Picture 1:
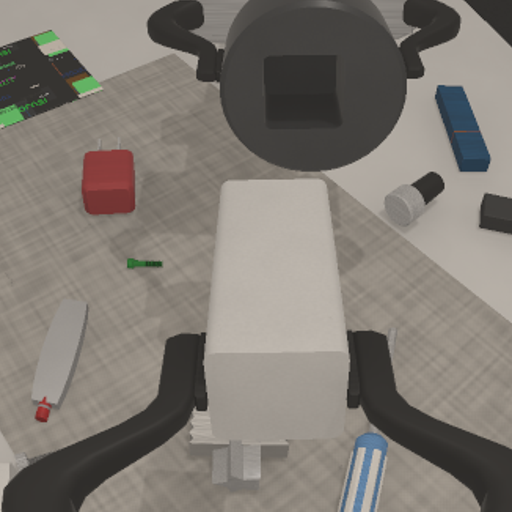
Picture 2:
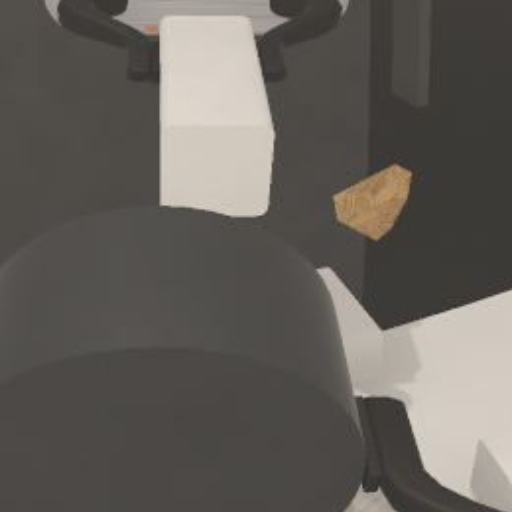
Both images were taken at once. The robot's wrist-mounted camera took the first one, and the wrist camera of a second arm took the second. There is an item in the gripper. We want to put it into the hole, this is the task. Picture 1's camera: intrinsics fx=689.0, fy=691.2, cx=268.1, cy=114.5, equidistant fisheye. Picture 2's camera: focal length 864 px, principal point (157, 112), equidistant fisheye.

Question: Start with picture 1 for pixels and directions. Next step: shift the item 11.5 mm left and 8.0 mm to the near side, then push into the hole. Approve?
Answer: No. That move goes the wrong way. Move the item 11.5 mm right and 8.0 mm to the near side. Then slide it straight in.

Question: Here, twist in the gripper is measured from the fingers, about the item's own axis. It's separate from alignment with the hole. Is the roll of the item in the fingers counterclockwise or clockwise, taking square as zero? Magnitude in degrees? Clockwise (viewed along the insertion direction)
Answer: 0°
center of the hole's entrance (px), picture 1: (303, 92)
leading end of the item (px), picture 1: (274, 223)
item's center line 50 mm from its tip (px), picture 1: (276, 356)
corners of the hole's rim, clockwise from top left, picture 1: (262, 55), (345, 54), (342, 128), (264, 129)
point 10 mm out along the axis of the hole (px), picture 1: (305, 105)
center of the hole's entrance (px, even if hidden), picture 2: (177, 340)
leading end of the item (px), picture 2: (216, 172)
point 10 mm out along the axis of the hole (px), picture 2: (176, 303)
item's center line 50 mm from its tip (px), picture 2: (206, 75)
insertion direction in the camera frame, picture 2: [0.00, 0.52, -0.85]
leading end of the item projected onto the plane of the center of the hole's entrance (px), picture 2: (234, 369)
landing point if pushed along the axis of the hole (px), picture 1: (272, 115)

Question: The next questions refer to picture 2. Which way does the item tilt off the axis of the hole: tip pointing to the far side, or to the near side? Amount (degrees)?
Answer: 0°
